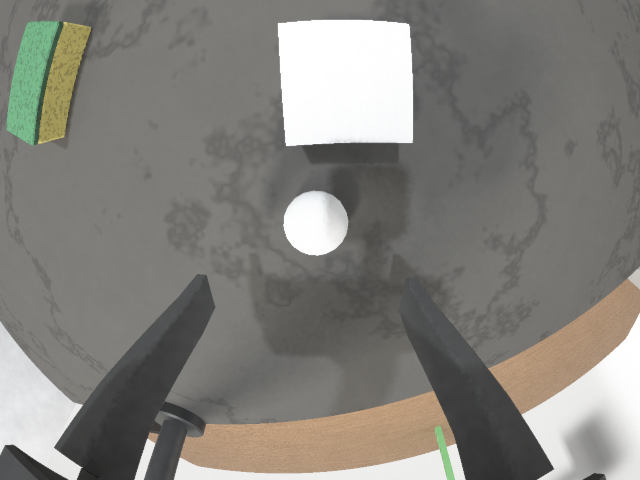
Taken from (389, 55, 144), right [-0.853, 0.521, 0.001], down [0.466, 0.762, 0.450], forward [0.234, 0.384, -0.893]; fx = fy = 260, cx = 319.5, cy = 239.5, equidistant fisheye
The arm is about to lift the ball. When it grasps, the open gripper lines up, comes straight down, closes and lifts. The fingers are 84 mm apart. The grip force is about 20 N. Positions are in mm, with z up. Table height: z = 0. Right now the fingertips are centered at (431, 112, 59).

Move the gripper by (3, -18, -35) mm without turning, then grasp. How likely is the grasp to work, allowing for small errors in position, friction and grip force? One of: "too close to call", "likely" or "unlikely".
too close to call
